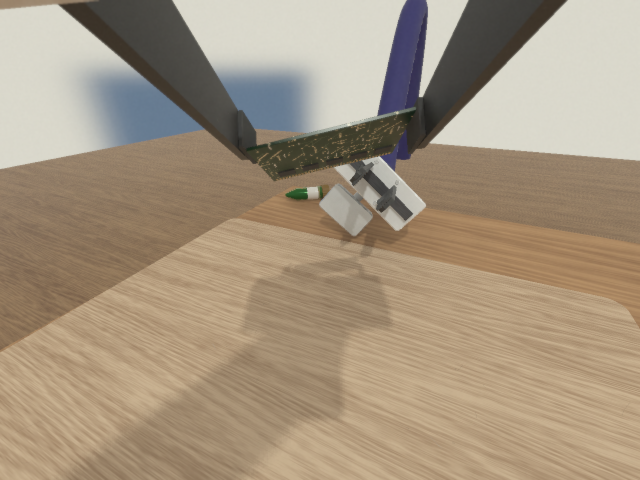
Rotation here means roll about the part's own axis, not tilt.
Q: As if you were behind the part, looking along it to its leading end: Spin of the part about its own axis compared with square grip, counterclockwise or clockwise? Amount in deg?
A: Counterclockwise, 10 degrees
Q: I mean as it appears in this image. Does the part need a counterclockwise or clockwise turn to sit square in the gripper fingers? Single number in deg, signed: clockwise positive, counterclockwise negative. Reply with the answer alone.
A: +10
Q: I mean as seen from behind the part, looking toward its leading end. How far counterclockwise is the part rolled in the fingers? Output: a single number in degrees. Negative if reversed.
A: +10
